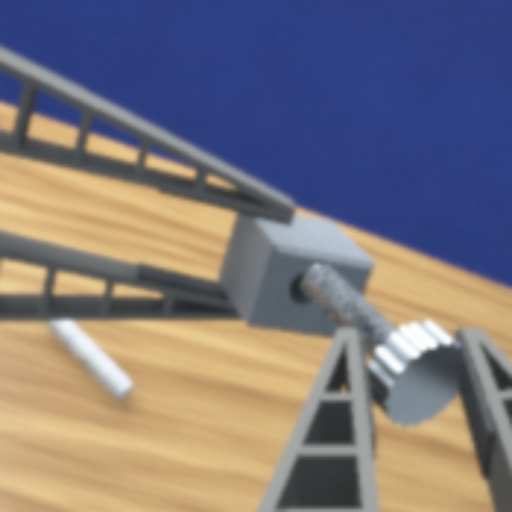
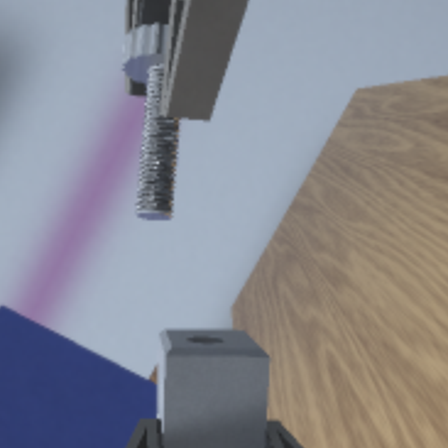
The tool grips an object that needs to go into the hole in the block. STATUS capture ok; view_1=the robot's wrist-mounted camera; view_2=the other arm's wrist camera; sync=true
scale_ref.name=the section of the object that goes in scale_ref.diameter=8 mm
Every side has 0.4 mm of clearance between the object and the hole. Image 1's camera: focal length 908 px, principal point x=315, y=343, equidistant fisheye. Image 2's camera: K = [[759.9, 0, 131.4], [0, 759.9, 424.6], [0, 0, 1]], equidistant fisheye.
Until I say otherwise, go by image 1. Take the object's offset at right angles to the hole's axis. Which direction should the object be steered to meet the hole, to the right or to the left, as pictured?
It should be steered to the right.

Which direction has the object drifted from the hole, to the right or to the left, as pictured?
It has drifted to the left.

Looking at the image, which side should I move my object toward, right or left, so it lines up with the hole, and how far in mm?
Right, 7.0 mm

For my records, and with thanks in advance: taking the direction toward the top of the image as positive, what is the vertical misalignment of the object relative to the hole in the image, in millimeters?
+15.6 mm

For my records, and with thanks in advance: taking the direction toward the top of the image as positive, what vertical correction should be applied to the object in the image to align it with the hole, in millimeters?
-15.6 mm

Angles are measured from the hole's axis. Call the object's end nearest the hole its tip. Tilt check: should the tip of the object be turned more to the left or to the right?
right

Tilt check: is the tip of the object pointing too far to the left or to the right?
left

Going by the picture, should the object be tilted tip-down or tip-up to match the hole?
tip-down
